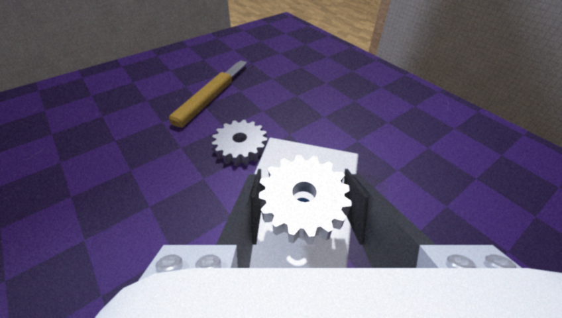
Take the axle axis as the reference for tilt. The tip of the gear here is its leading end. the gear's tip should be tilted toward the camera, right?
yes
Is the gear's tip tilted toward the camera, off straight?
No.
